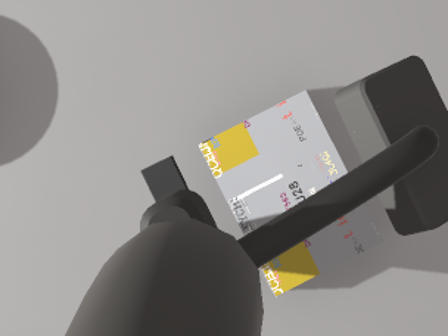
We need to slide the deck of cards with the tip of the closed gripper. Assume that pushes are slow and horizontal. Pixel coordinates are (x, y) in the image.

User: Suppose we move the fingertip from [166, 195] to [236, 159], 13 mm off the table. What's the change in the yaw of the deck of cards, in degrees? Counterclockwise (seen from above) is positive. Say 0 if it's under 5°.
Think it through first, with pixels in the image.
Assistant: In the image, it goes mostly right.
The center of mass is at [290, 191].
The push's line passes above the center of mass.
Pushing right, above the center of mass, turns it clockwise.
Answer: -13
